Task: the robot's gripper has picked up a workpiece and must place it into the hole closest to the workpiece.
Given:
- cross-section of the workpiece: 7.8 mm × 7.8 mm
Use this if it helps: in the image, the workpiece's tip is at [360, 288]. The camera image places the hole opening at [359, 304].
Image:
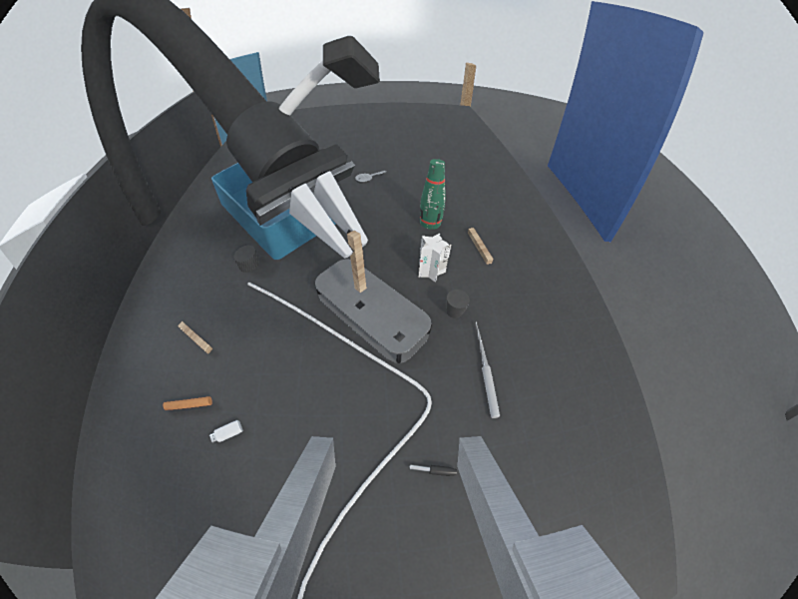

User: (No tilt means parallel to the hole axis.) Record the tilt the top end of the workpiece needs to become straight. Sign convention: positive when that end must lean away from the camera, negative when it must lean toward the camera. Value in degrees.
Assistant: -8°
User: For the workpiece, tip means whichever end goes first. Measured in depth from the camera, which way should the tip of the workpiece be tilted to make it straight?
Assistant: Away from the camera
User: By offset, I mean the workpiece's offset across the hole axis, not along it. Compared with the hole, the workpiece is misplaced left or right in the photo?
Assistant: Right
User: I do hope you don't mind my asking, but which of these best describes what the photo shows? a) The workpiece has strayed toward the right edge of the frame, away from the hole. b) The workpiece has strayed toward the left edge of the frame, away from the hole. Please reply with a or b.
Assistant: a
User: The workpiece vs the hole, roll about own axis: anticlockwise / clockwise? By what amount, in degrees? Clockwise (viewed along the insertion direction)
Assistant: Unclear from this view: probably between 16° clockwise and 22° anticlockwise. I'd look again from closer, or from another side.
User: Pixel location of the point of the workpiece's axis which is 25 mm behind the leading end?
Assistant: [358, 268]
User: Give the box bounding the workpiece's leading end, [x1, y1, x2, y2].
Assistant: [354, 284, 366, 292]
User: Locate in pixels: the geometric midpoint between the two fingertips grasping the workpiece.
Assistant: [357, 249]
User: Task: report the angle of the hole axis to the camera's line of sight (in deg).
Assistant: 36
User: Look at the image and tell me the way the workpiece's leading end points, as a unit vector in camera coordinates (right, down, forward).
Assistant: [0.01, 0.69, 0.72]
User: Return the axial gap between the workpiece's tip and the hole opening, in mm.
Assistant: 25.7
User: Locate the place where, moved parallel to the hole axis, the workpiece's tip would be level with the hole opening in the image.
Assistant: [362, 304]
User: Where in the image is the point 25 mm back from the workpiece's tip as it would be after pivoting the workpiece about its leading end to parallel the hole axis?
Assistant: [358, 270]
